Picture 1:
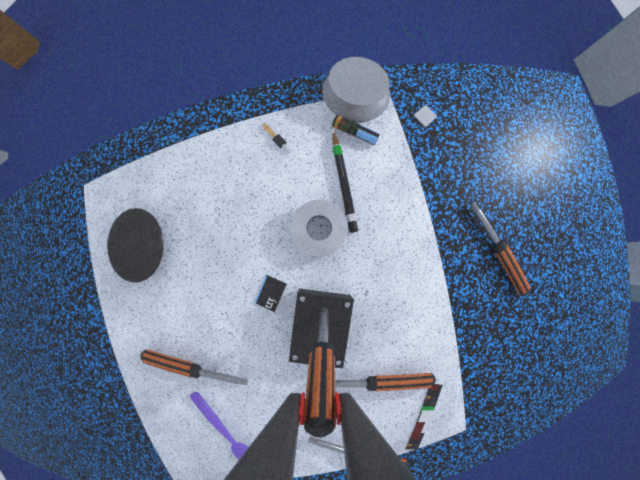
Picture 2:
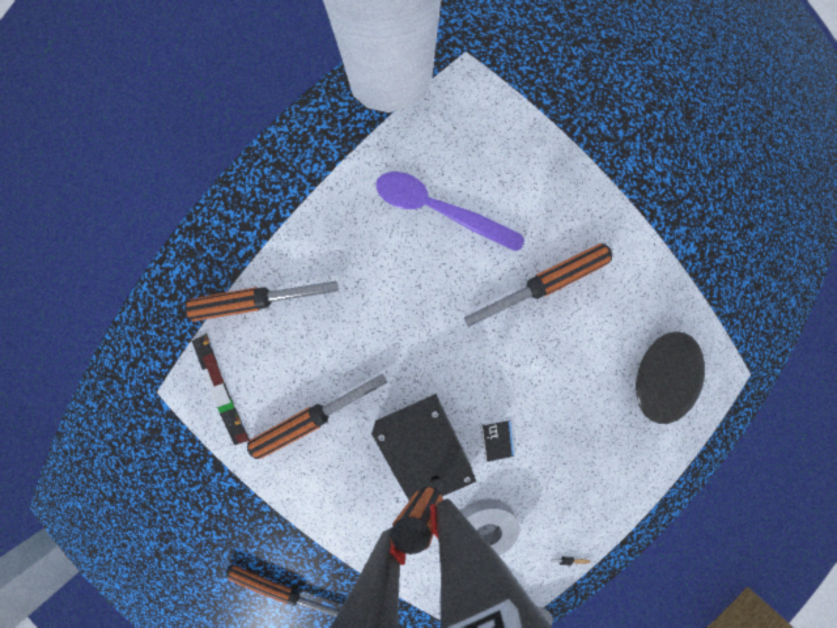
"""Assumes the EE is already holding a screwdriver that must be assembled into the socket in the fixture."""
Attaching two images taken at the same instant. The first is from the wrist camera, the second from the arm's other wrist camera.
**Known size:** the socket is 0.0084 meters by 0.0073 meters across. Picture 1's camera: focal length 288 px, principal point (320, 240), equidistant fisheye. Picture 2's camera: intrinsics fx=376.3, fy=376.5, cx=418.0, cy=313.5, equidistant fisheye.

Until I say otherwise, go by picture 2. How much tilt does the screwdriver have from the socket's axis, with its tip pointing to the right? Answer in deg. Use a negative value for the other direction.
6
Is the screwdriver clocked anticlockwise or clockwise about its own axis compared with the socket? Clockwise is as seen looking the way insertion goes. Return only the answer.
Clockwise
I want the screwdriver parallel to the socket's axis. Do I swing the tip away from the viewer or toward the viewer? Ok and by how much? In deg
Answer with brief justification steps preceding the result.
If it were straight, the screwdriver would be seen about 29° from end-on
It's seen about 11° from end-on
Its tail end leans 29 - 11 = 18° toward the viewer, so its tip points away from the viewer
Final answer: Toward, 18°
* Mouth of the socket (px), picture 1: (323, 312)
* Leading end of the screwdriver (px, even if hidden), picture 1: (324, 310)
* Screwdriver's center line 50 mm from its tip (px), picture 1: (322, 344)
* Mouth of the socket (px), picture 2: (435, 480)
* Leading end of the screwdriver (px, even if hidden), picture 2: (437, 483)
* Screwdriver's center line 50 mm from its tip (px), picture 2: (430, 497)
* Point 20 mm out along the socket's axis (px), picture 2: (437, 493)
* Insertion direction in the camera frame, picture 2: [-0.02, -0.04, 1.00]
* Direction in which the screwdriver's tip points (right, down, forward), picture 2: [0.13, 0.27, 0.95]
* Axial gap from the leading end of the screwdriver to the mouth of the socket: 2.0 mm
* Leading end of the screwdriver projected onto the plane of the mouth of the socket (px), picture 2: (437, 482)
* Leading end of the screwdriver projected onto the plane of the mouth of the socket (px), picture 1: (324, 310)
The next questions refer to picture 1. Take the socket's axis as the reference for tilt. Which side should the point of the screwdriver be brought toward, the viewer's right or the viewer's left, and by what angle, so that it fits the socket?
The viewer's left, 2°
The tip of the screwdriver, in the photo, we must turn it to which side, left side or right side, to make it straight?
left
